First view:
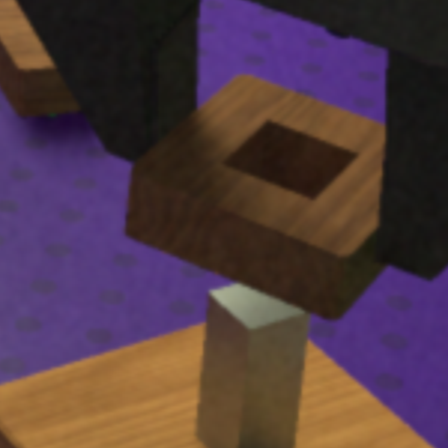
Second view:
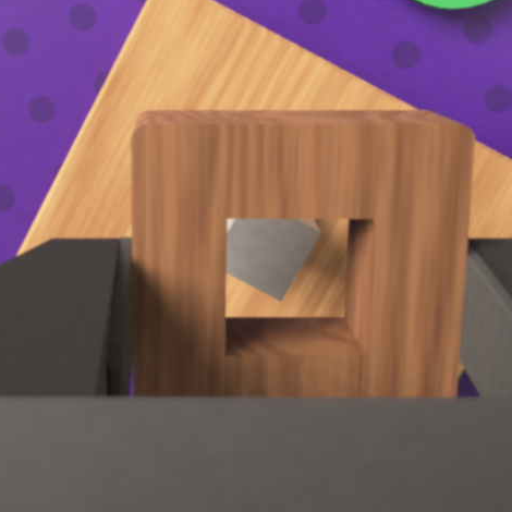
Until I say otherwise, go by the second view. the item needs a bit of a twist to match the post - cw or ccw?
cw

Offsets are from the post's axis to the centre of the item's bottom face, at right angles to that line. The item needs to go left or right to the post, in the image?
Left

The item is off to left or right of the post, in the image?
Right

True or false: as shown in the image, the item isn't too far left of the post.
True

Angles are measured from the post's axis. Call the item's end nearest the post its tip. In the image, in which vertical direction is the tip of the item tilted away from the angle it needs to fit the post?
Up

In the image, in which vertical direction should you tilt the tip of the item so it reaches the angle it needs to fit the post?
Down

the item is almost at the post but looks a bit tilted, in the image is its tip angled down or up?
its tip is angled up.

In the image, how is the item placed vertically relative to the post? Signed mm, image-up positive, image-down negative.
+2.5 mm

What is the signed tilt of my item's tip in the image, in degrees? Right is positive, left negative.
-3°

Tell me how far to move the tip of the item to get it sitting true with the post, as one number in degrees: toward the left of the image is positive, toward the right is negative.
-3°
